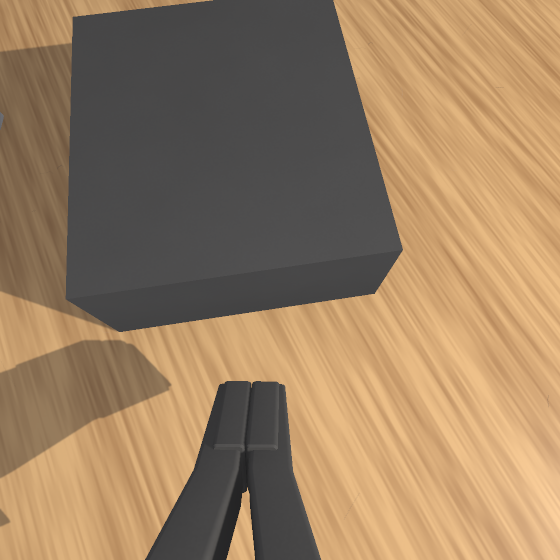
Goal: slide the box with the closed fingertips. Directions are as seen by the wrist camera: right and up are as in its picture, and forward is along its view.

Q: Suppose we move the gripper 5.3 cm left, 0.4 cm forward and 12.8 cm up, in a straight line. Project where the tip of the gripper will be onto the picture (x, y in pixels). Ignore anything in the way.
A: (88, 3)

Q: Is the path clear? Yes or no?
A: No
